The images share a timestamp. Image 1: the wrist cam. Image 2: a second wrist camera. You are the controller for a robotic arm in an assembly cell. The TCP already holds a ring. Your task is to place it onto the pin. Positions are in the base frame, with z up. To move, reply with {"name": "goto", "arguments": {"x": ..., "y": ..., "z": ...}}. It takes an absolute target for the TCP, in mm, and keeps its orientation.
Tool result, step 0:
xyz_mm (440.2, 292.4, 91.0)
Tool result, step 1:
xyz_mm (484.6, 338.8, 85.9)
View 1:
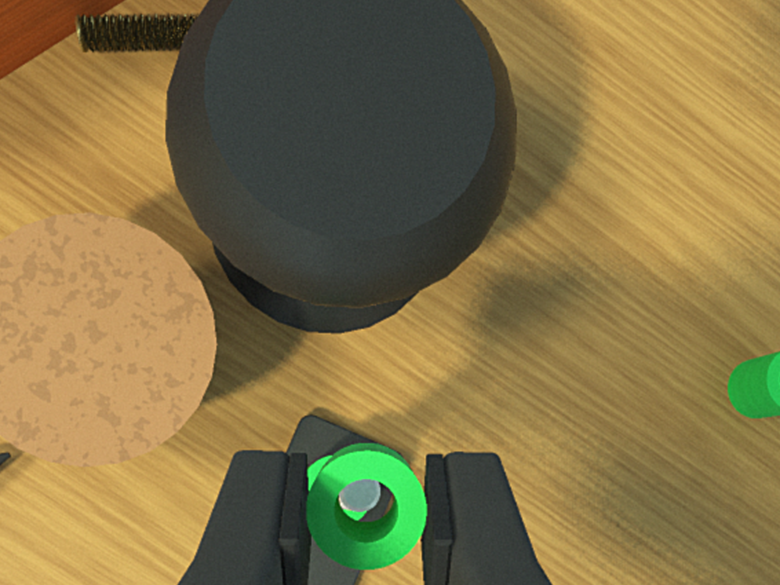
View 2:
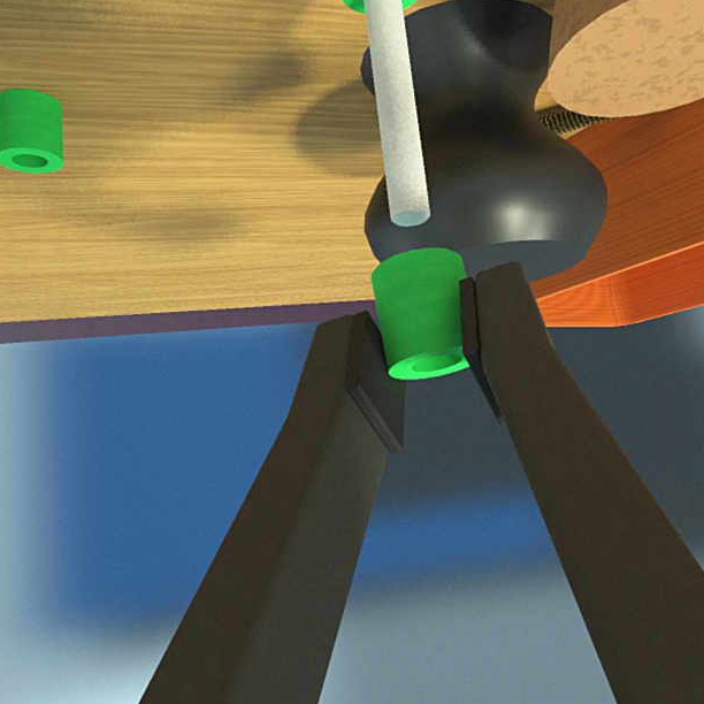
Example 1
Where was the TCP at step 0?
(440.2, 292.4, 91.0)
